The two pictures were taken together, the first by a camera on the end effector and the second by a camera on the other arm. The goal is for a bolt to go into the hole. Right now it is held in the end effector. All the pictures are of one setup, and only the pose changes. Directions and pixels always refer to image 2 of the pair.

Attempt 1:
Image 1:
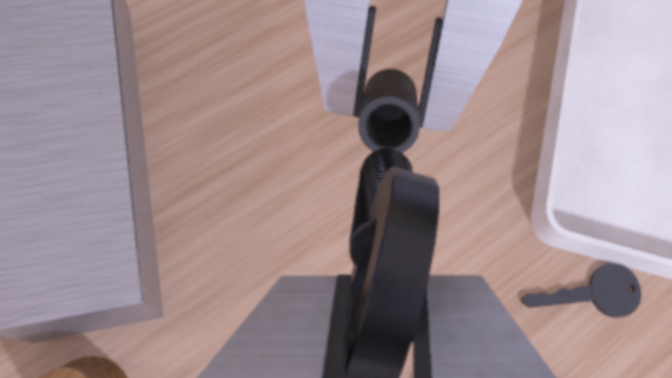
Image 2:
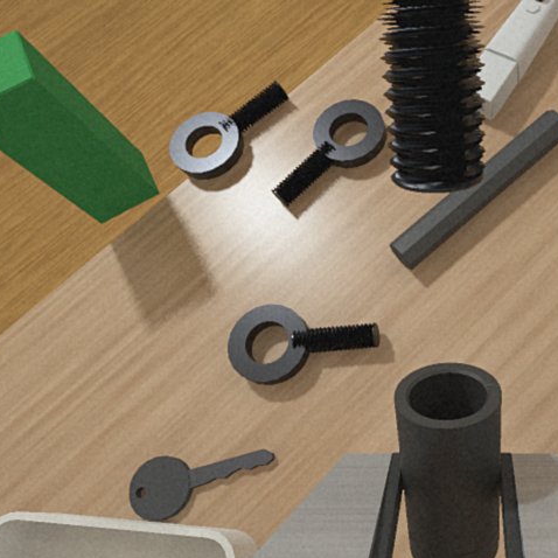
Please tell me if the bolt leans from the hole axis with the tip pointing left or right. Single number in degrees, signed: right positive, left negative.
0
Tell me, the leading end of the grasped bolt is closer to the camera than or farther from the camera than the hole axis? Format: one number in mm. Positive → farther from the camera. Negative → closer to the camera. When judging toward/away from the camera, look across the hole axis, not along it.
0.0

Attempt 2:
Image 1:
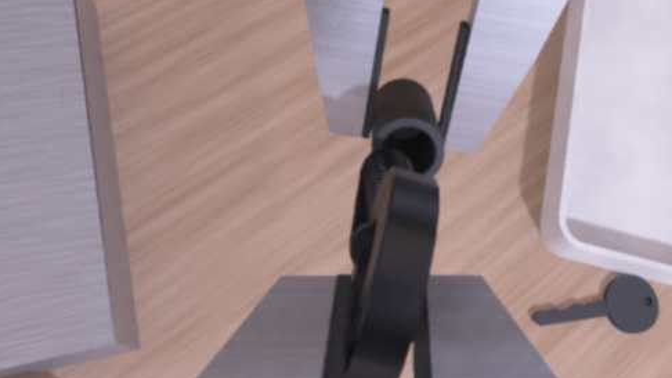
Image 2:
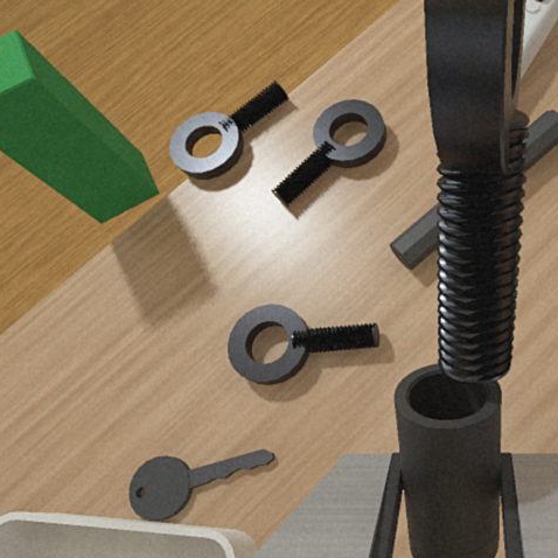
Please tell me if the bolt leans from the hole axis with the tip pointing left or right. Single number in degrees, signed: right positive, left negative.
-2
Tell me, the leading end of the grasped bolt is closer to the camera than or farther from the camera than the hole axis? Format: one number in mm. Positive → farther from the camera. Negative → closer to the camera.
3.3
